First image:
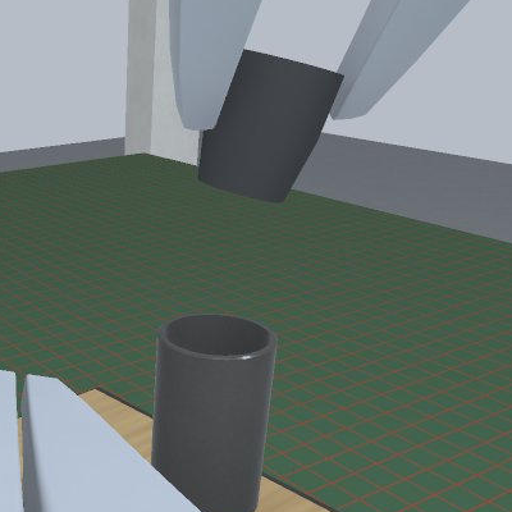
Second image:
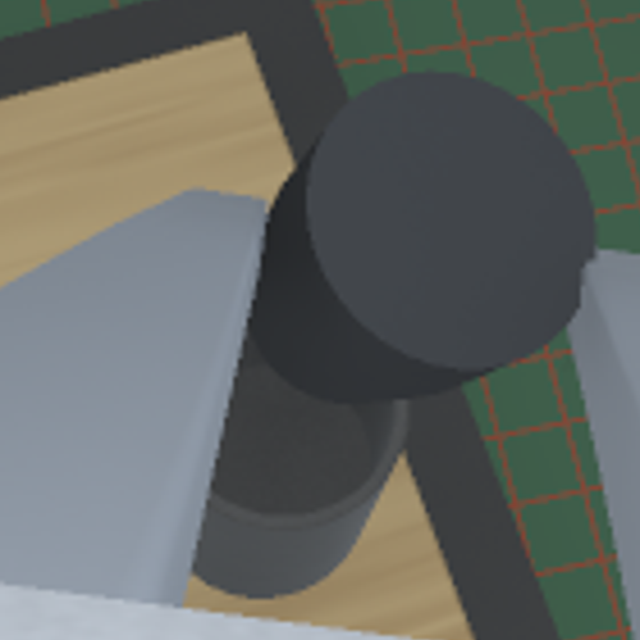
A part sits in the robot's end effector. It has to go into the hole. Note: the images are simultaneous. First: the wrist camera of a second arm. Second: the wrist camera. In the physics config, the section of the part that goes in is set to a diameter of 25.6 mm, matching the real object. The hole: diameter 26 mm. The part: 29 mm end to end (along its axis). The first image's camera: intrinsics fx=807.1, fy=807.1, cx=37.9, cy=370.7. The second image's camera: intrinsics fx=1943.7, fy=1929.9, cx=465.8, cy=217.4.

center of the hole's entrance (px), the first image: (216, 334)
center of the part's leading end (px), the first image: (240, 190)
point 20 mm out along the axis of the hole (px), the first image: (223, 256)
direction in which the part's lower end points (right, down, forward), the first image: [-0.23, 0.90, 0.37]
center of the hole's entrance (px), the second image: (284, 405)
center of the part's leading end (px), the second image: (342, 304)
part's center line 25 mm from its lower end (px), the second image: (439, 230)
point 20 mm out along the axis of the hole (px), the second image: (295, 357)
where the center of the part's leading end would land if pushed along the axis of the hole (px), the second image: (315, 396)
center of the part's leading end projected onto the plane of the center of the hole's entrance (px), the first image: (227, 330)
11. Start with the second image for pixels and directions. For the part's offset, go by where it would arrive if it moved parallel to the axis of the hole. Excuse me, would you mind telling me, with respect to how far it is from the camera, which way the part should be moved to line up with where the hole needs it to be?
Nearer the camera
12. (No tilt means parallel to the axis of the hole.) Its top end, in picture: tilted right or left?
right
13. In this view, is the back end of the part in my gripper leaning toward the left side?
No
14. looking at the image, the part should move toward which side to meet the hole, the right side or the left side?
the left side
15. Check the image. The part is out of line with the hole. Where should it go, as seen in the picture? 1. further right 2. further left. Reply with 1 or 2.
2
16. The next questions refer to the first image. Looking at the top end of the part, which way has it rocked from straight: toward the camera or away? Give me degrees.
Away from the camera, 7°
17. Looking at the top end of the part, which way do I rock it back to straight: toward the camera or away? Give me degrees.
Toward the camera, 7°
